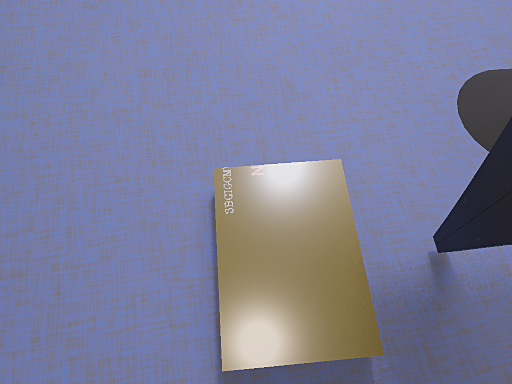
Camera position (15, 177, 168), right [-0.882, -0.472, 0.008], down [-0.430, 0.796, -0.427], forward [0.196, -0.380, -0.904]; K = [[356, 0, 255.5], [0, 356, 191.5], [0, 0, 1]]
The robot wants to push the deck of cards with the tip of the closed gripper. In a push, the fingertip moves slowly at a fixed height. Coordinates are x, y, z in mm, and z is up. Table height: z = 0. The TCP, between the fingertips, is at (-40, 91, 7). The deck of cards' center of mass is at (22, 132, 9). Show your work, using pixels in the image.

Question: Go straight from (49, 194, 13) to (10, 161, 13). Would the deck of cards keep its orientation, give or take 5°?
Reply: Center of mass: (287, 256)
Path: (156, 359) to (283, 330)
Looking along the push, its line passes 30 mm right of the center of mass.
Pushing on the right turns it counterclockwise.
Answer: No.
